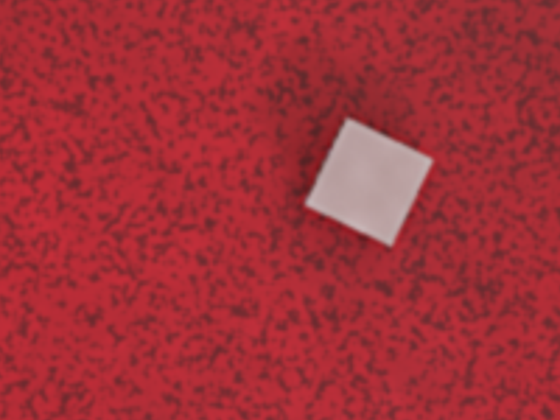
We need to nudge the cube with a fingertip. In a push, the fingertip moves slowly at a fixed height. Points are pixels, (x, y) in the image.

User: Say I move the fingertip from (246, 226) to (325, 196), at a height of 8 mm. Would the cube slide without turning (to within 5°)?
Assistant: Yes
